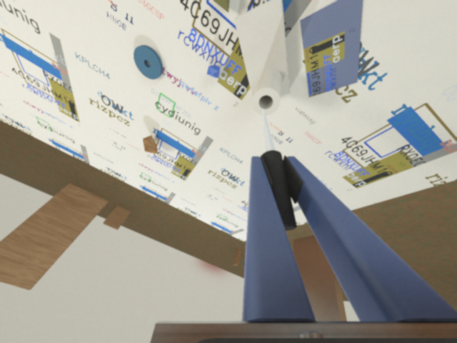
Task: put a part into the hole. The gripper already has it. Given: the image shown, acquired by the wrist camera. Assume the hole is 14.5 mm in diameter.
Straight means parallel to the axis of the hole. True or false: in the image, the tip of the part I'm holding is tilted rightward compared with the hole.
False

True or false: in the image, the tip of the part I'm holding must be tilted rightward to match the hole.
True

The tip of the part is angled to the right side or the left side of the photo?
It is angled to the left side.

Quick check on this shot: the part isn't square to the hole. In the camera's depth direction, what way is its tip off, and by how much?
Toward the camera, 11°
